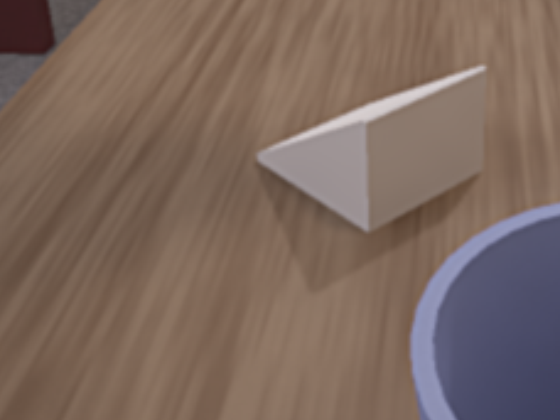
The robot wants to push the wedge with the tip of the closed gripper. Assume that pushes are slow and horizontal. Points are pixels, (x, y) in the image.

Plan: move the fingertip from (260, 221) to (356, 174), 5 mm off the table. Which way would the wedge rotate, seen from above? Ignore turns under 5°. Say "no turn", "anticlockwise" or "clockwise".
no turn
